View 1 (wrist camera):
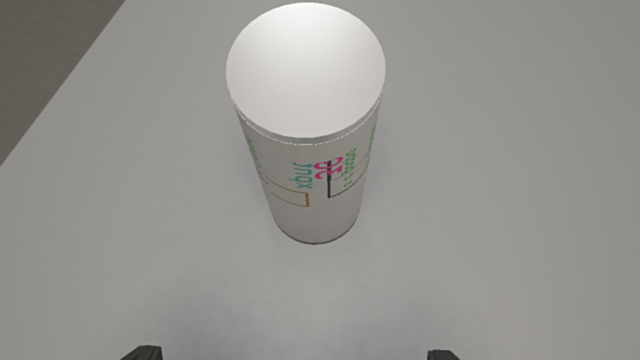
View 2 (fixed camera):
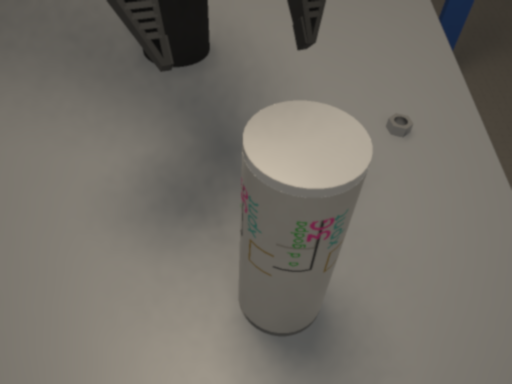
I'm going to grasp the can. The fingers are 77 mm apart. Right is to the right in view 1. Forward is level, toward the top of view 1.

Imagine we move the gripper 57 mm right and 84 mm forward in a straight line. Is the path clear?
No.
